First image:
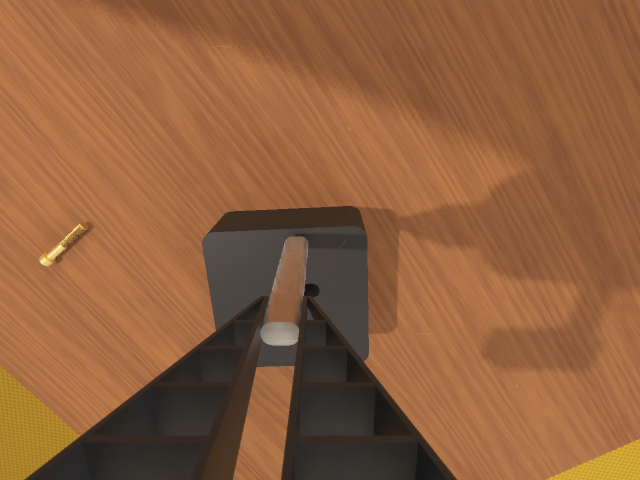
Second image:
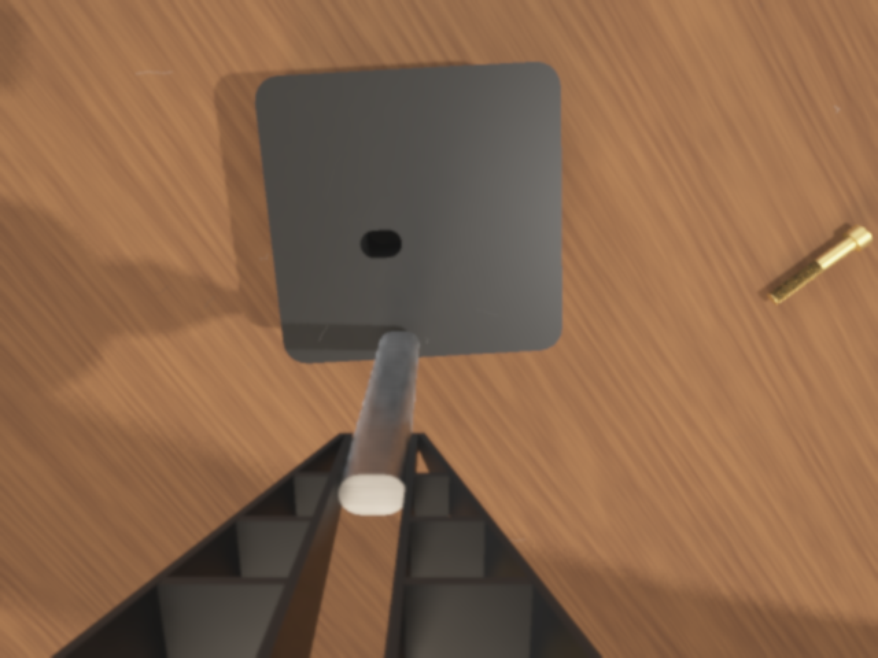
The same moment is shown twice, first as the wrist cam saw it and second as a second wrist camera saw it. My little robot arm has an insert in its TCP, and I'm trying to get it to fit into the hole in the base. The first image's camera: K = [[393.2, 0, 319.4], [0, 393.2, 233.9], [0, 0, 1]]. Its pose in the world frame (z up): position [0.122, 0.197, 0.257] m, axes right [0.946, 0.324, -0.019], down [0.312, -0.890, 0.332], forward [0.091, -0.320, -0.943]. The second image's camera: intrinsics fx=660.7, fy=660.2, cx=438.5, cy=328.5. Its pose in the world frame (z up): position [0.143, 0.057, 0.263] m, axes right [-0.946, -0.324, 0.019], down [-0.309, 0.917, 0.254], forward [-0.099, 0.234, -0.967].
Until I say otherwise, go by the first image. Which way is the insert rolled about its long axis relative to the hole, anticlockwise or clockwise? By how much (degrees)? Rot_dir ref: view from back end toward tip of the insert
clockwise, 3°
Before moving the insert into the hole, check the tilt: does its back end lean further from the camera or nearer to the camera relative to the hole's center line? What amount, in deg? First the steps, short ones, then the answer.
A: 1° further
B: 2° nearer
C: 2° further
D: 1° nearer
If it were straight, the insert would be seen about 21° from end-on
It's seen about 19° from end-on
Its back end leans 21 - 19 = 2° nearer to the camera, so its tip points further from the camera
Final answer: B
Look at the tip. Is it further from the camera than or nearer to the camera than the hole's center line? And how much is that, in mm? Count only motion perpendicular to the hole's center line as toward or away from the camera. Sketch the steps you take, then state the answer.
Tip at (296, 243), hole at (308, 290)
Gap along the axis ≈ 6.5 mm
Pushed straight in, it lands at (297, 239)
Its miss has a component of 48.8 px nearer to the camera
Scale that way ≈ 1.54 px/mm
Offset = 48.8 / 1.54 = 31.7 mm
Final answer: nearer, 31.7 mm
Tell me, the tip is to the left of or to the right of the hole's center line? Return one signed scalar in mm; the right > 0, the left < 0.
-10.7
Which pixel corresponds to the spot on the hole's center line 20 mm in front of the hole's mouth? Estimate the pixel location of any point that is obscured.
(306, 307)
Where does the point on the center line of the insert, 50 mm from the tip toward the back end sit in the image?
(290, 279)
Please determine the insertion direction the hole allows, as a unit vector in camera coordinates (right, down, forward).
[0.02, -0.33, 0.94]
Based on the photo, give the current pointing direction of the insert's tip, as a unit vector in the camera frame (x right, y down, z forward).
[0.00, -0.29, 0.96]
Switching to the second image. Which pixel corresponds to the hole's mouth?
(381, 244)
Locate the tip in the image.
(399, 344)
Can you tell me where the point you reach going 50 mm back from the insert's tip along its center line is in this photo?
(388, 404)
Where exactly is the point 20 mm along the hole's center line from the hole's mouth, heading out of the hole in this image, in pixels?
(376, 252)
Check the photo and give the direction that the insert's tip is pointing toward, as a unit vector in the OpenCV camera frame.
[0.00, -0.29, 0.96]
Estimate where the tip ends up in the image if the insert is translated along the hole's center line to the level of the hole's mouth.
(400, 339)
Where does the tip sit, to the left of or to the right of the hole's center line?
right
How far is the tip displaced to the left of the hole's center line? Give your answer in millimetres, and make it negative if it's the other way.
-5.9
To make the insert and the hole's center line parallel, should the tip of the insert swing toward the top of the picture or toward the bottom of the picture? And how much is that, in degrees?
down, 2°
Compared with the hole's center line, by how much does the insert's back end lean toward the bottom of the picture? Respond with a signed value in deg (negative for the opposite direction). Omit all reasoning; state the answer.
2
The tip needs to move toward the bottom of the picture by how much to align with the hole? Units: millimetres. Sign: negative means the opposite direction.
-32.9
